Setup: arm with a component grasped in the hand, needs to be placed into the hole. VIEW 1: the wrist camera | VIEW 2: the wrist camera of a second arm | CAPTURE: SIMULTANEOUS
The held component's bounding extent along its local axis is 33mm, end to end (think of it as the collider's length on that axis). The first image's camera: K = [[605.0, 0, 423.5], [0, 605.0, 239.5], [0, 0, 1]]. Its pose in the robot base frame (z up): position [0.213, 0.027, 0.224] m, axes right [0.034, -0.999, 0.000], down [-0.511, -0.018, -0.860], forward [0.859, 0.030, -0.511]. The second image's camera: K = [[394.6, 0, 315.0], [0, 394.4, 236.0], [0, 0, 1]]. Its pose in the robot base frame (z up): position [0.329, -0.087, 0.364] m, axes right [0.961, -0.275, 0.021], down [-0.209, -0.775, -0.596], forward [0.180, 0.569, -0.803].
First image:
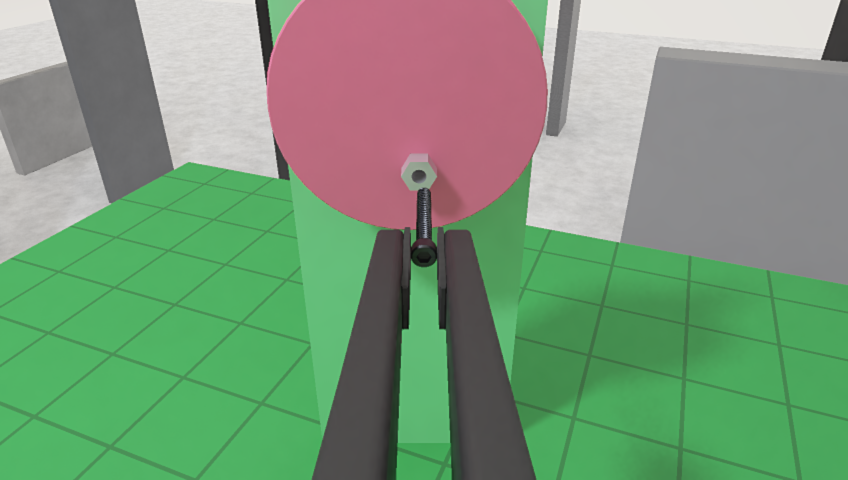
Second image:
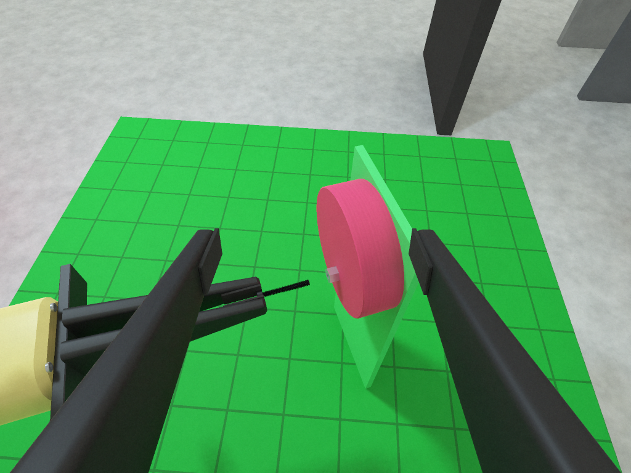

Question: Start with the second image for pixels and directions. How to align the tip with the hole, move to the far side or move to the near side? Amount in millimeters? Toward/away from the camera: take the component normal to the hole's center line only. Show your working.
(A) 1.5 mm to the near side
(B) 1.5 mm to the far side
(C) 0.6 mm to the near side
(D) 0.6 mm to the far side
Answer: The second image: tip at [309, 282], hole at [327, 275]
The first image: tip at [423, 193], hole at [419, 176]
Let g be the gap along the axis, d the offset away from the second image's camera, and s the offset downward in the second image
s ≈ 0.9 mm
In the second image it looks 12.3 mm out along the axis: 0.98 g + 0.2 d = 12.3
In the first image it looks 4.6 mm out along the axis: 0.42 g + 0.8 d + 0.42 s = 4.6
Solving: g = 12.9 mm, d = -1.5 mm
Answer: B
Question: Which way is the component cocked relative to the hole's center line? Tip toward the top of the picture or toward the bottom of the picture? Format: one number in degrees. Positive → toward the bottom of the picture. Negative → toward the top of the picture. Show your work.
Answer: Tip at [309, 282]
20 mm back along its center line: [277, 290]
If it were straight, that would be at [277, 290]
The difference has a component of 0.0 px toward the top of the picture
At about 1.64 px/mm, that's 0.0 / 1.64 = 0.0 mm
Its rear end leans asin(0.0 / 20) = 0° that way
Answer: 0
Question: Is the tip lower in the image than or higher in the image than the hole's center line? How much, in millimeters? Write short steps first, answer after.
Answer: Tip at [309, 282], hole at [327, 275]
Gap along the axis ≈ 12.8 mm
Pushed straight in, it lands at [328, 277]
Its miss has a component of 1.4 px toward the bottom of the picture
Scale that way ≈ 1.59 px/mm
Offset = 1.4 / 1.59 = 0.9 mm
Answer: Lower, 0.9 mm
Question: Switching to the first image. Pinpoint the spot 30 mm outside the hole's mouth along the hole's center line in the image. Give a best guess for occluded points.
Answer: [418, 226]
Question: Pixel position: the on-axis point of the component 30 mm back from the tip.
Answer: [423, 250]
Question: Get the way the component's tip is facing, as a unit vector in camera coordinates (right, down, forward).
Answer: [0.00, -0.51, 0.86]
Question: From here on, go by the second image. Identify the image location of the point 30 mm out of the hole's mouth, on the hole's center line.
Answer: [281, 288]
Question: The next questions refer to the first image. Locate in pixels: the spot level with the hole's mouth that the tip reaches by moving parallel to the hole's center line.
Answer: [423, 174]
